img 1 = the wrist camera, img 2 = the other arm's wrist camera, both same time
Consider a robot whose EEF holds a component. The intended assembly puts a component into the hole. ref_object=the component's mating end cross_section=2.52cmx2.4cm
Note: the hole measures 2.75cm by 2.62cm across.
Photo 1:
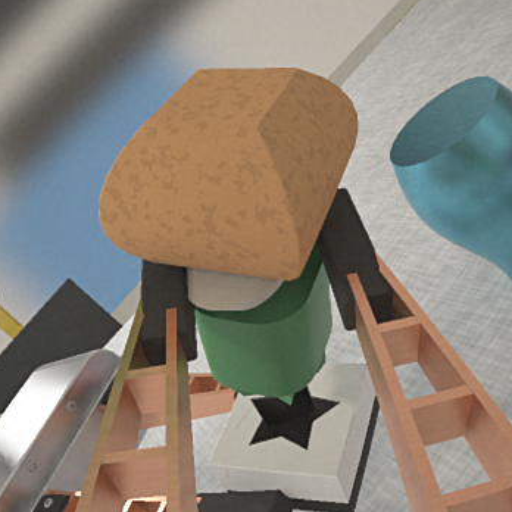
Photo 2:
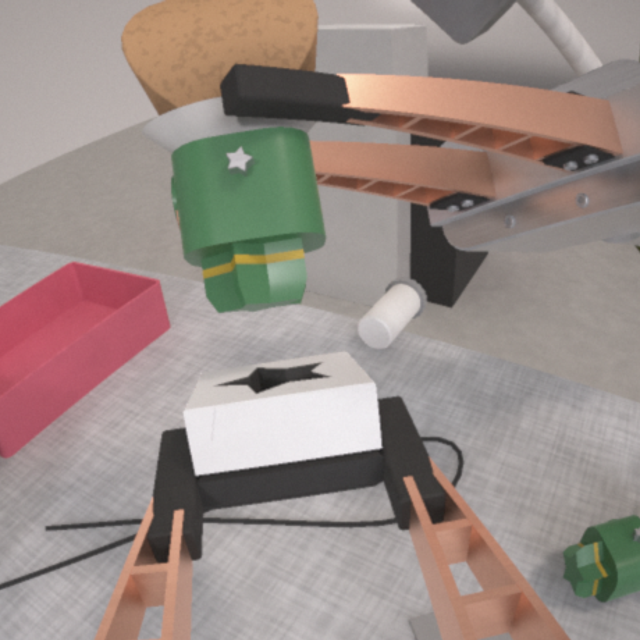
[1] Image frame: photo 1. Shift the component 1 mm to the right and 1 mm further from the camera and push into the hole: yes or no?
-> No. That move goes the wrong way. Tilt the component's tail end 8.5 deg to the left and 6.6 deg further from the camera, pivoting on its tip. Twist it 2.3 deg anticlockwise, as seen from its tail end. Move the component 1 mm to the left and 1 mm further from the camera. Then guide it straight in.
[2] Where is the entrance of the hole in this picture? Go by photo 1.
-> (289, 413)
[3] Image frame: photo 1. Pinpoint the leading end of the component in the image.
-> (278, 375)
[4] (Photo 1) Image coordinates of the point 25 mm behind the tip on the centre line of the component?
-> (266, 311)
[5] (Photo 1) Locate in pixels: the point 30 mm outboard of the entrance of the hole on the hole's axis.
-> (257, 343)
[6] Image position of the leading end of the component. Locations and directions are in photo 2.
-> (263, 306)
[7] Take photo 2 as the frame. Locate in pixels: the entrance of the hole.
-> (276, 376)
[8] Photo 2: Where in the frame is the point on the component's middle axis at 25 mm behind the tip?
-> (249, 205)
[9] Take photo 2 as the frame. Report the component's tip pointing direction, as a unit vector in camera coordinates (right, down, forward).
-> [0.14, 0.99, 0.09]
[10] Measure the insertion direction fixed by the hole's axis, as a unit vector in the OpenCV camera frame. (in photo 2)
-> [0.15, 0.95, 0.28]
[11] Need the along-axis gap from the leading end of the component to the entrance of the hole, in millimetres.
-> 17
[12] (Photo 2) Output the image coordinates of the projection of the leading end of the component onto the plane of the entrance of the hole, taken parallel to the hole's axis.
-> (274, 375)
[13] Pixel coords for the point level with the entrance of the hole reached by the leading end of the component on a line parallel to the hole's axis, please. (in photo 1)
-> (294, 412)
